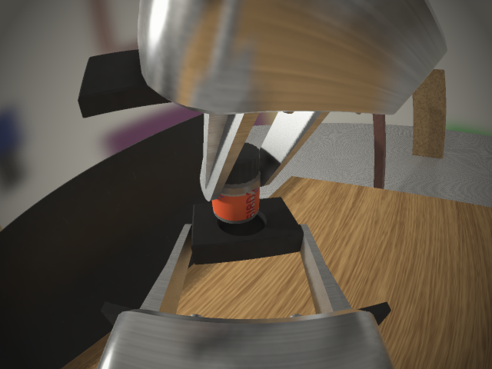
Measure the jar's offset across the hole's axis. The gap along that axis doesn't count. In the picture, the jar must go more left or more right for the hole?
More right
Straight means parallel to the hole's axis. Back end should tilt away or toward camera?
away
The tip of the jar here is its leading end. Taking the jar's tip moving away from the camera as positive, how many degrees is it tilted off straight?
9°
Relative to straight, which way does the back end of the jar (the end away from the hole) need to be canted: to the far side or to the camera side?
Far side
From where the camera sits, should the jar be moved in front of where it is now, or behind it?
in front
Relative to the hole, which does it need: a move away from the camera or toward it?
toward
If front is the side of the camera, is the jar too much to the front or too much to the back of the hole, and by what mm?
Too much to the back, 4 mm.
